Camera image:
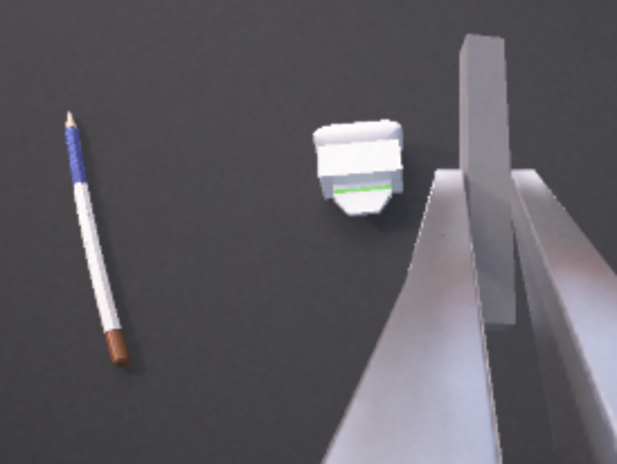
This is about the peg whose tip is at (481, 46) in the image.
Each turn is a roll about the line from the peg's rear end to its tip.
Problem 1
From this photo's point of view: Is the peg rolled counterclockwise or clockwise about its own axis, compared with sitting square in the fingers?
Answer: Clockwise
